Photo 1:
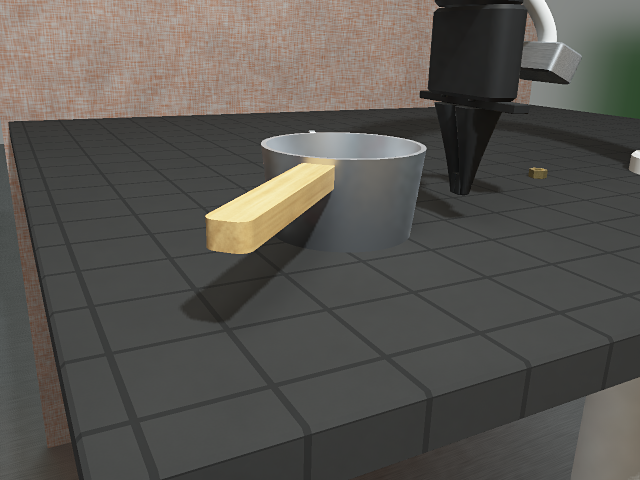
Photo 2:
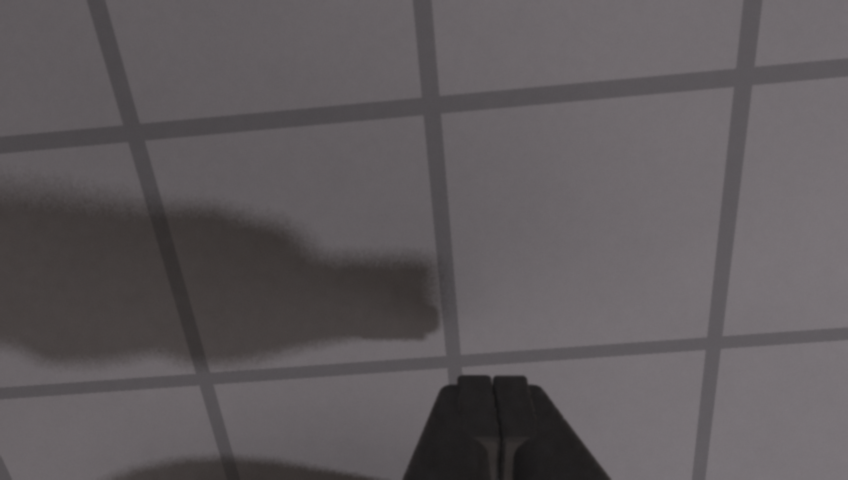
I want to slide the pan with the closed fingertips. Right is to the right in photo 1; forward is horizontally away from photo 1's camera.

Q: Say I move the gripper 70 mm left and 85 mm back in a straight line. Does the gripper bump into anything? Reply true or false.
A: true
